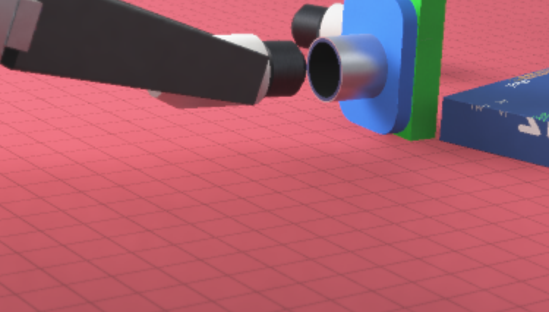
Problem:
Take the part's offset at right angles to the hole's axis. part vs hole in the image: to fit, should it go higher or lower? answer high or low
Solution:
low
